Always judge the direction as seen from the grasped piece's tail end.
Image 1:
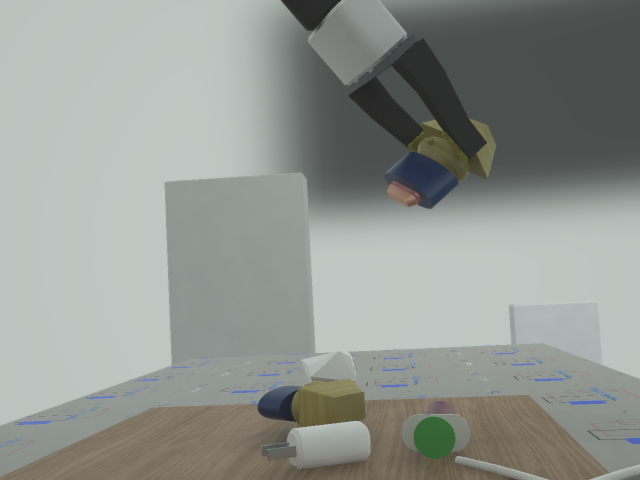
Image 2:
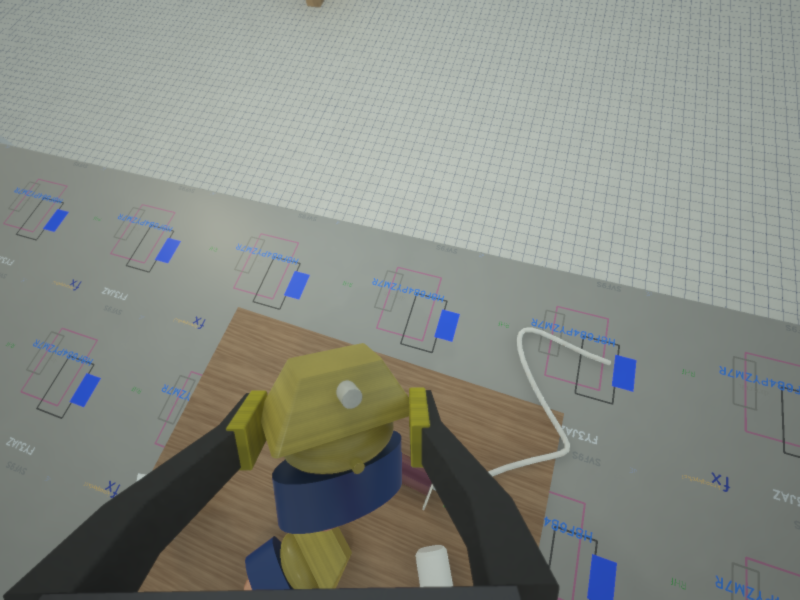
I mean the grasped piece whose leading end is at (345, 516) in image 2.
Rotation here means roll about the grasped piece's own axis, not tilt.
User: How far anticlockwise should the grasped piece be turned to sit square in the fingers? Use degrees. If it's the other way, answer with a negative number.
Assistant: -28
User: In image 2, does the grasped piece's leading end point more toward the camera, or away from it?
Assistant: away
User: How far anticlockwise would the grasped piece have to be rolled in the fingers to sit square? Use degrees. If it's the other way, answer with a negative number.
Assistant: -28
